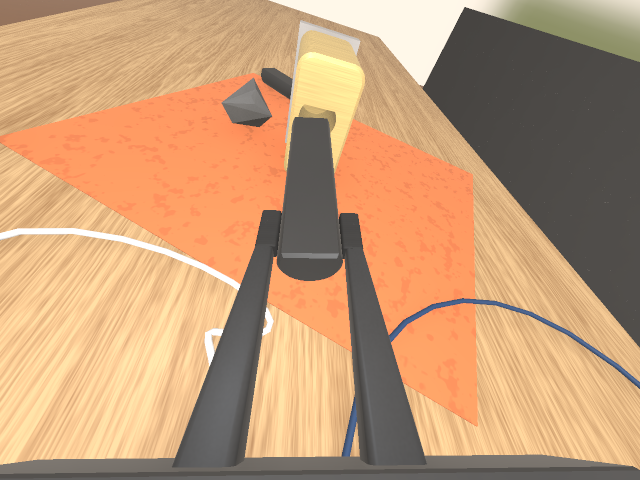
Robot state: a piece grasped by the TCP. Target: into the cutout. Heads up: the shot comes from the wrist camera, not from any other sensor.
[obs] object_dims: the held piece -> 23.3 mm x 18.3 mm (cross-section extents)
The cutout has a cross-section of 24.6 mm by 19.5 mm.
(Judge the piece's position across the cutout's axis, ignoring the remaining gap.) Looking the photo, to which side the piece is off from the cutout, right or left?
Left
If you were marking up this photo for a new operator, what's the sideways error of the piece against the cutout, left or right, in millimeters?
Left, 4.1 mm
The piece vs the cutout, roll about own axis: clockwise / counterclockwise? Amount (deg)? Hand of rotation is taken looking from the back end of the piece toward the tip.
counterclockwise, 10°
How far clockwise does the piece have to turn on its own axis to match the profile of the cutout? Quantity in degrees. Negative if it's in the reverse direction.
10
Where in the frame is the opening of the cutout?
(317, 119)
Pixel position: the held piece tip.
(310, 127)
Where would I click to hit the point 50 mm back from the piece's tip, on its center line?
(310, 177)
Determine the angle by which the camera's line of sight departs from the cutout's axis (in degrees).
23°
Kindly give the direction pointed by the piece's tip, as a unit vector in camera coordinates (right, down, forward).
[-0.02, -0.79, 0.62]
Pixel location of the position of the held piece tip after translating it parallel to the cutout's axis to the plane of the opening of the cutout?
(310, 120)
